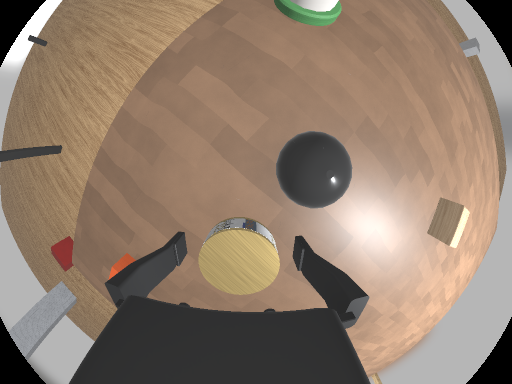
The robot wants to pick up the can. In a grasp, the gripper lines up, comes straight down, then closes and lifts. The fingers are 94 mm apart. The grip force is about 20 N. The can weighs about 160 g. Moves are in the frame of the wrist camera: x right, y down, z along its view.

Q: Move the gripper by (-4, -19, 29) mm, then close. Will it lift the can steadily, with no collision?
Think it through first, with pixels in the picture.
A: Open fingertips: (191, 216) and (284, 219)
Their height above the table: 21 mm
Way in: clear.
The fingers overlap it by 14 mm from their tips.
They only catch its edge, so the first finger pushes it aside.
Answer: No
